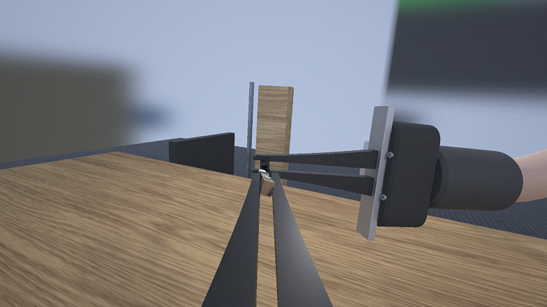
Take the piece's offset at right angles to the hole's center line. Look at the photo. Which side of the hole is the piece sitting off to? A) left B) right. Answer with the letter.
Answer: A

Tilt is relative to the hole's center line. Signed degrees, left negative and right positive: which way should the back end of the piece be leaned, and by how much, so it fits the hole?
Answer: -5°

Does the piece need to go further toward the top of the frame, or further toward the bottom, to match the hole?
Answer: Further toward the bottom

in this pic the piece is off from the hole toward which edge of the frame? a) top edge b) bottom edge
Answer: a
